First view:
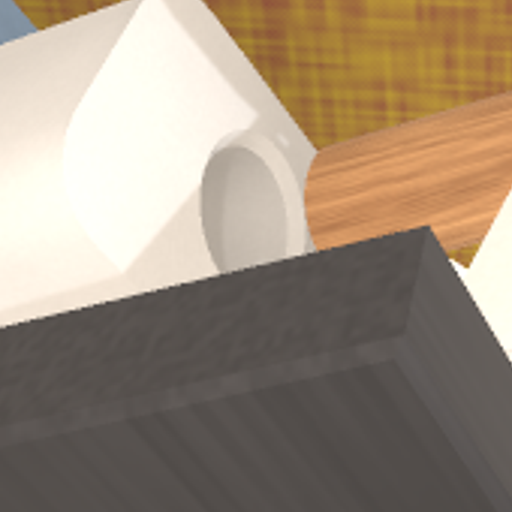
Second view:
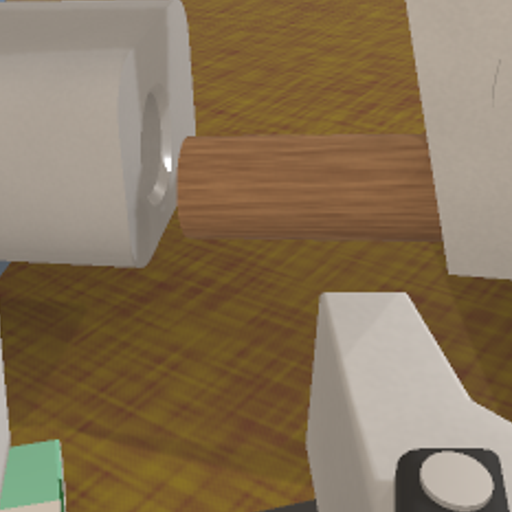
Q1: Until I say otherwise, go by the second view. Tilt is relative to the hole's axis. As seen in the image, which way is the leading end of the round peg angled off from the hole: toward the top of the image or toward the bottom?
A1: bottom
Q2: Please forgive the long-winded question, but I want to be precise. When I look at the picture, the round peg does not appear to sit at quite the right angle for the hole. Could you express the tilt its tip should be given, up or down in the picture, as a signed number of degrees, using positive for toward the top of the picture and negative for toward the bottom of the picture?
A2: +2°
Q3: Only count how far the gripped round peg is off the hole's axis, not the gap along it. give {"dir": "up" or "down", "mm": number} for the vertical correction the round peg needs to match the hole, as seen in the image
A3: {"dir": "up", "mm": 7}
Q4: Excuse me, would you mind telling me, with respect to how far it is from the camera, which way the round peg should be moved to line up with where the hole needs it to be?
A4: Farther from the camera
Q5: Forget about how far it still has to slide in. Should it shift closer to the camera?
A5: No
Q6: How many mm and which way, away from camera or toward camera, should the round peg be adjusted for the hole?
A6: 5 mm away from the camera.
